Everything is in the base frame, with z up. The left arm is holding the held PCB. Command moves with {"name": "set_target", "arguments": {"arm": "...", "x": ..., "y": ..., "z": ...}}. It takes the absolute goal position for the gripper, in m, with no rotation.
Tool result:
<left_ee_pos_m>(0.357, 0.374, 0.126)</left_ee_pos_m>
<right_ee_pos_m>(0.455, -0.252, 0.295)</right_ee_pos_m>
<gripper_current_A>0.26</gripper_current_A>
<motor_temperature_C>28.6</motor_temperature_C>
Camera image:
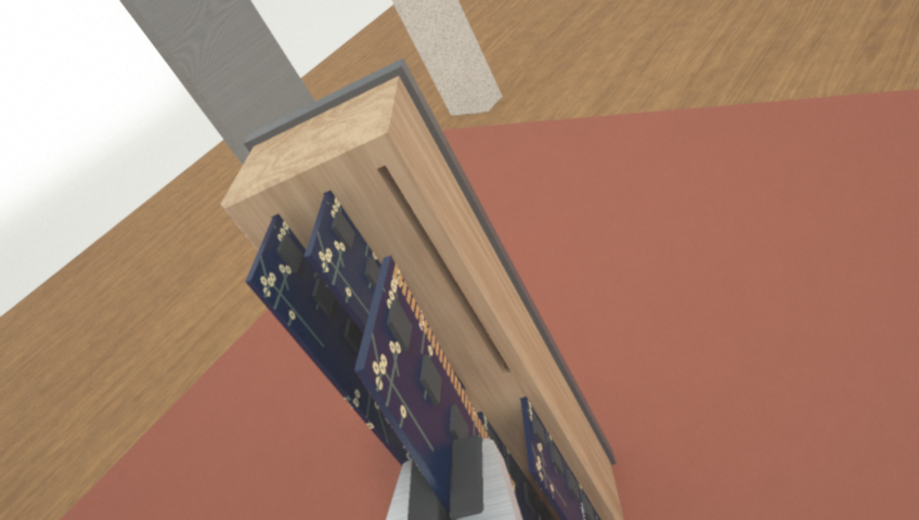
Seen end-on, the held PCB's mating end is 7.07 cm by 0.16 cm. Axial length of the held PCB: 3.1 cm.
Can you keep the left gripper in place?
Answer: {"name": "set_target", "arguments": {"arm": "left", "x": 0.357, "y": 0.374, "z": 0.126}}
